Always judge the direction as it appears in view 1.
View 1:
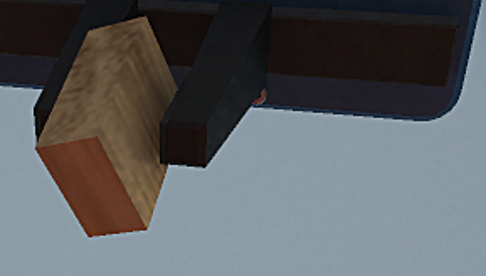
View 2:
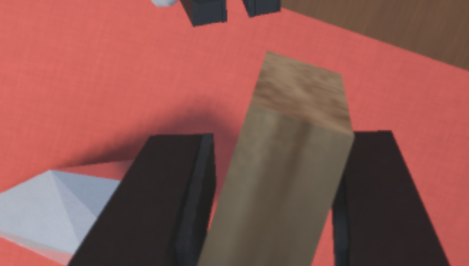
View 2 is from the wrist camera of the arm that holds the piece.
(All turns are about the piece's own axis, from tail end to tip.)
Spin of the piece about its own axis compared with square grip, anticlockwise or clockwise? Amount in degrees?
anticlockwise, 18.8 deg

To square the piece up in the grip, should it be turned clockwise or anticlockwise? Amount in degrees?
clockwise, 18.8 deg
